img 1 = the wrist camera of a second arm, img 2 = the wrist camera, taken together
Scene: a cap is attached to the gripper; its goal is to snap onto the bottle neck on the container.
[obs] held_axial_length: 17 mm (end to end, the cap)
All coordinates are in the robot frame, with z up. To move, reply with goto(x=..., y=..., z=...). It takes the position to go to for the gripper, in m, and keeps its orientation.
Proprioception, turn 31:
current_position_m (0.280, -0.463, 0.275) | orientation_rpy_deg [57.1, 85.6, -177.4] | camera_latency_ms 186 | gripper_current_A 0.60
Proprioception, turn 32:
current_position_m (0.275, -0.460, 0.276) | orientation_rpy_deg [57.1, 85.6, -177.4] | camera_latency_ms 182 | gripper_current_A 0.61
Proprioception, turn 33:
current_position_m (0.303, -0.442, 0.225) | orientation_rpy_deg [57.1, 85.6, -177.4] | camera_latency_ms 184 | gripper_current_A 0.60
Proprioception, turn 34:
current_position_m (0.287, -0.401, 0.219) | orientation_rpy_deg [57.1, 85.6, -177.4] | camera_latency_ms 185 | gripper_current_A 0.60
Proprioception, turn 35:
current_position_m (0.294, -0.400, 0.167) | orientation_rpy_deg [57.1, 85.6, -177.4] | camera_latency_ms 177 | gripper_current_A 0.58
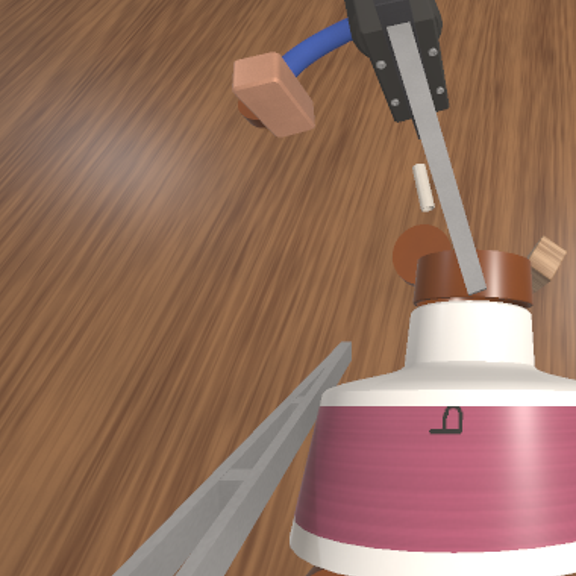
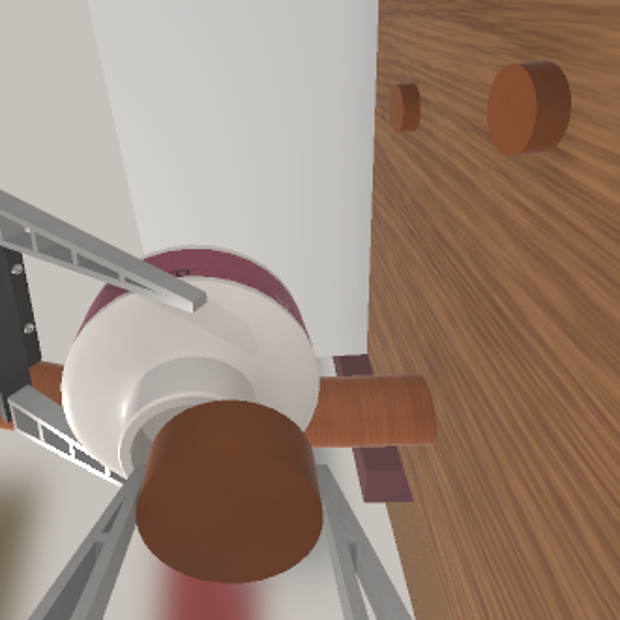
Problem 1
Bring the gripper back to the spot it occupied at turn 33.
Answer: goto(x=0.303, y=-0.442, z=0.225)
